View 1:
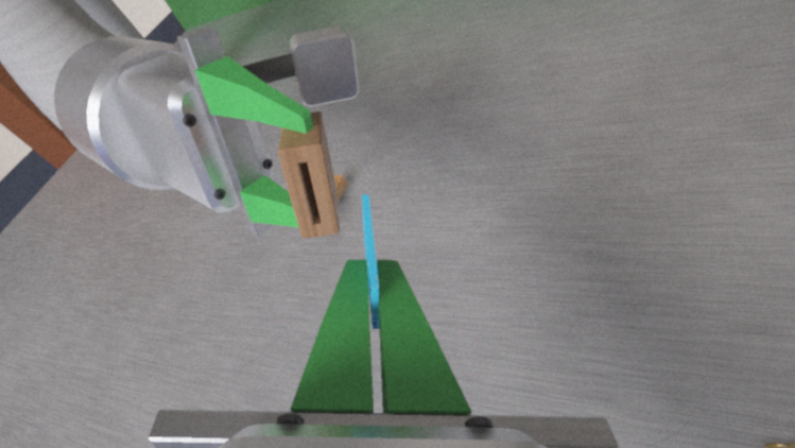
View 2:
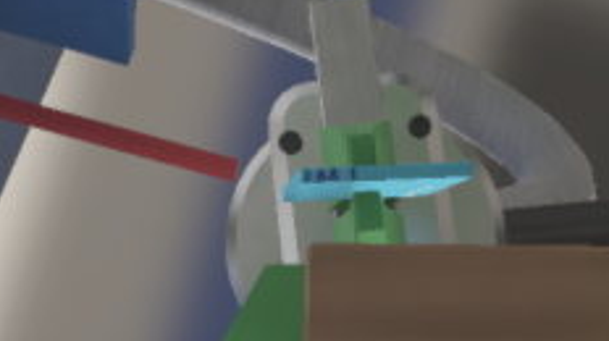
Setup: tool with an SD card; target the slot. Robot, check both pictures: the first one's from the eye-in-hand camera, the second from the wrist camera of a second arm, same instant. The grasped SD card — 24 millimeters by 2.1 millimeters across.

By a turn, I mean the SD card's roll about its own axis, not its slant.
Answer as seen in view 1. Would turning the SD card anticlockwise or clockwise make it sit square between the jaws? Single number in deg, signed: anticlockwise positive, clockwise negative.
-3.6
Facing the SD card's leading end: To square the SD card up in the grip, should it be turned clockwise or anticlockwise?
Anticlockwise
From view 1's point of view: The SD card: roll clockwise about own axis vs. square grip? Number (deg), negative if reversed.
-3.6
